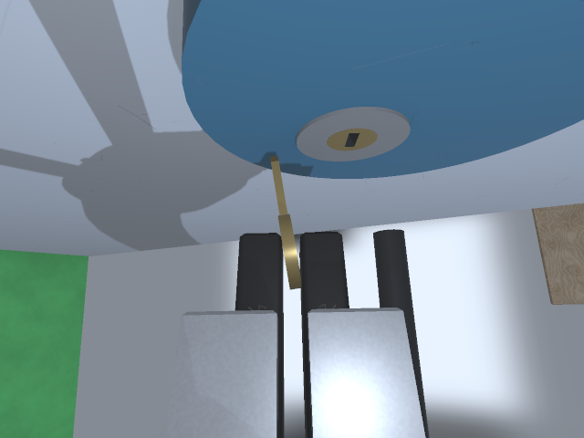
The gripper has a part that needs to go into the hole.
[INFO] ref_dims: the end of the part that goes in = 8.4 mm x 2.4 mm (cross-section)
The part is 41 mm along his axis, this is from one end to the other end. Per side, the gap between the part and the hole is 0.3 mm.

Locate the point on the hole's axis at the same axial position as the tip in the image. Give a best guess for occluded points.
(351, 141)
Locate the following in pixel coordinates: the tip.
(274, 157)
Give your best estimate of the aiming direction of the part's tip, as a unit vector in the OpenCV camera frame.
[-0.17, -0.96, 0.21]
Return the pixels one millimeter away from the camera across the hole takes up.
1.6
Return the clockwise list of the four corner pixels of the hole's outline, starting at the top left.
(349, 133), (359, 132), (354, 146), (344, 147)
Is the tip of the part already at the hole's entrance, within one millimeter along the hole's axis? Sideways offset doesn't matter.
Yes
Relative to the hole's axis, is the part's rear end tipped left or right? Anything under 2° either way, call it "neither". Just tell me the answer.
Right
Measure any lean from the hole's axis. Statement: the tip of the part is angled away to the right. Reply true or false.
false
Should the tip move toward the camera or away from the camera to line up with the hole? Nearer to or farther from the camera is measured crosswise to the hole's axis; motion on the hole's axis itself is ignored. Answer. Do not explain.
Toward
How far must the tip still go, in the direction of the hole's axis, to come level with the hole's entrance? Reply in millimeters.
0.3 mm
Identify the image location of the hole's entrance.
(351, 140)
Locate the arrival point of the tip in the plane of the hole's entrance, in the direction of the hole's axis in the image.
(274, 156)
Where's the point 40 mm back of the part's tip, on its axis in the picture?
(295, 285)
